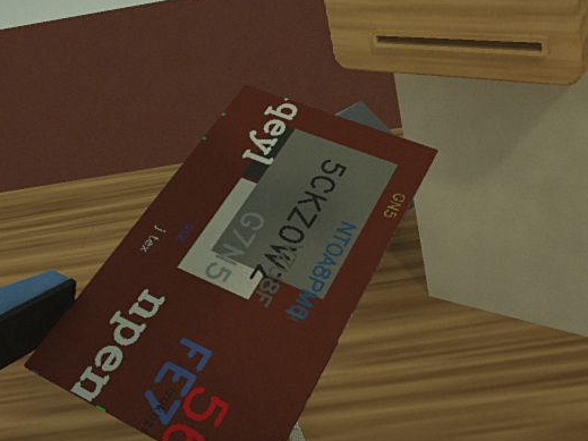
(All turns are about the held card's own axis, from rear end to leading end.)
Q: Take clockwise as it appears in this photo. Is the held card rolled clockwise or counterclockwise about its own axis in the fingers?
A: Clockwise
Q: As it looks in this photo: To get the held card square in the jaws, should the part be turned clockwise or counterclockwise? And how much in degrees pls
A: Counterclockwise, 2°
